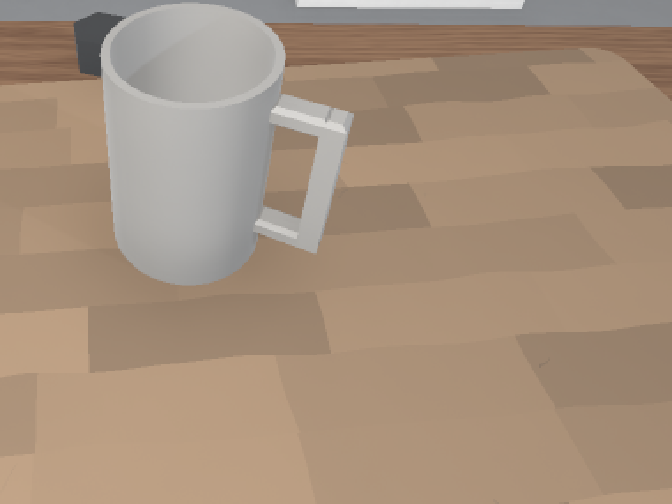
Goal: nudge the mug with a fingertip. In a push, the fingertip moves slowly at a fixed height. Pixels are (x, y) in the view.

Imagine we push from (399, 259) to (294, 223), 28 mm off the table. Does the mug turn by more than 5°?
No.
